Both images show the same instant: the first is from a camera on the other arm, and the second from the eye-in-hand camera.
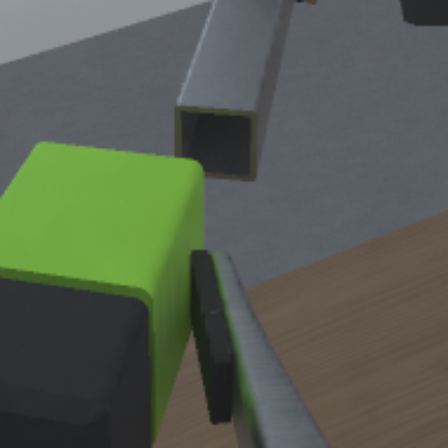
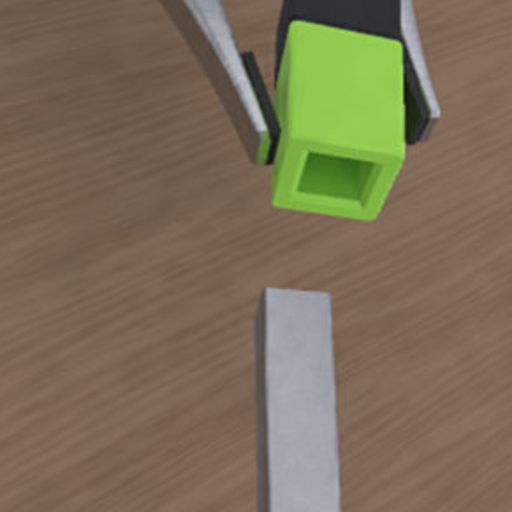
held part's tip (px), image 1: (215, 143)
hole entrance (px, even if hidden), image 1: (120, 221)
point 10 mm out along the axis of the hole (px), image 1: (144, 171)
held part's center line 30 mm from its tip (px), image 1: (247, 33)
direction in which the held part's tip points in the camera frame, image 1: [-0.21, 0.45, -0.87]
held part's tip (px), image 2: (291, 307)
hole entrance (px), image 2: (334, 182)
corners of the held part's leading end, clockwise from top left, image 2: (263, 287), (332, 293), (317, 325), (253, 320)
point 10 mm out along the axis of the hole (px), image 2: (334, 238)
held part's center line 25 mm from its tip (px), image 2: (296, 466)
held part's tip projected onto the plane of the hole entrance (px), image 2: (294, 185)
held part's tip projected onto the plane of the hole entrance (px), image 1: (175, 247)
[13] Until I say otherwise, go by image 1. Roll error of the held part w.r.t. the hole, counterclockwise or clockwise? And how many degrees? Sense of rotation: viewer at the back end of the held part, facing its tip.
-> 0°
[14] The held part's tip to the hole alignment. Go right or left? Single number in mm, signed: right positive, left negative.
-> -6.3
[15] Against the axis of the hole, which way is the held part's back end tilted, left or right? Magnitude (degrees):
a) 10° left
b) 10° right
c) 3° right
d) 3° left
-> d
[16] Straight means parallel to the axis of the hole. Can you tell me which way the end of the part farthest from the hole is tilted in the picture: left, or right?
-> Left
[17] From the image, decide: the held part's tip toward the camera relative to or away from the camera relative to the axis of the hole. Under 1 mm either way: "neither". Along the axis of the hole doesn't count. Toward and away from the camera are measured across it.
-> neither
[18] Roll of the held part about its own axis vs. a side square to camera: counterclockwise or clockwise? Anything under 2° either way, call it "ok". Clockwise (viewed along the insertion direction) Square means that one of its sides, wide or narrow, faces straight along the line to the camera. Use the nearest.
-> clockwise
